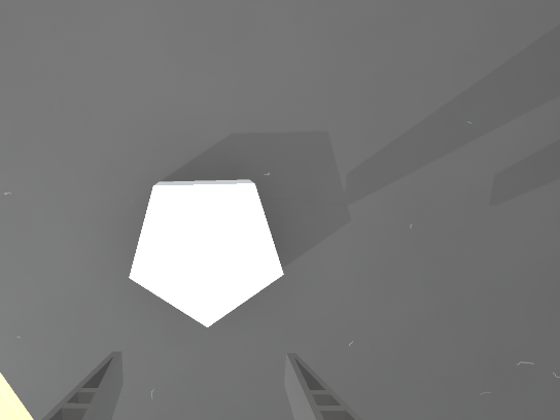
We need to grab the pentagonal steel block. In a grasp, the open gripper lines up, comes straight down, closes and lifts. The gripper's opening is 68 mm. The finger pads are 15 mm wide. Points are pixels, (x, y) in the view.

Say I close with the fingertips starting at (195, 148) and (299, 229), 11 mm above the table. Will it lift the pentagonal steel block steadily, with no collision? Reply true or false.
false
